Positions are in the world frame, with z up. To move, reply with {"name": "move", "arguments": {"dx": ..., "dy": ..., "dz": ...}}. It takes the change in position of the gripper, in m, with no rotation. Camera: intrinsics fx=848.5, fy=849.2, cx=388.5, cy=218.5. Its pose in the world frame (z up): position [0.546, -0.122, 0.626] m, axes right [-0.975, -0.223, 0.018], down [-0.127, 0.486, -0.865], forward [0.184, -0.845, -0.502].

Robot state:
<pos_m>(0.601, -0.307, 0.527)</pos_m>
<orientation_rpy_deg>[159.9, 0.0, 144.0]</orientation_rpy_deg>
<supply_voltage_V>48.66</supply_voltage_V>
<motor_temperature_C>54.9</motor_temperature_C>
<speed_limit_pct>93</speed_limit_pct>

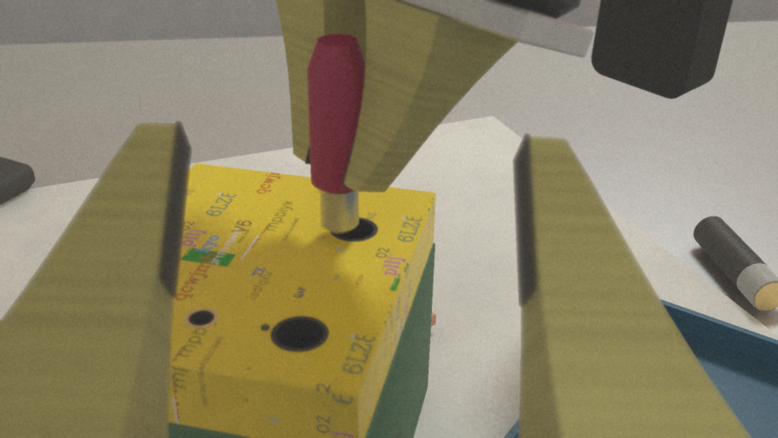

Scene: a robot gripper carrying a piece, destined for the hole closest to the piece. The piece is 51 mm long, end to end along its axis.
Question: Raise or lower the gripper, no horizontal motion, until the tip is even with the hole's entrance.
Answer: {"name": "move", "arguments": {"dx": 0.000, "dy": 0.000, "dz": -0.003}}
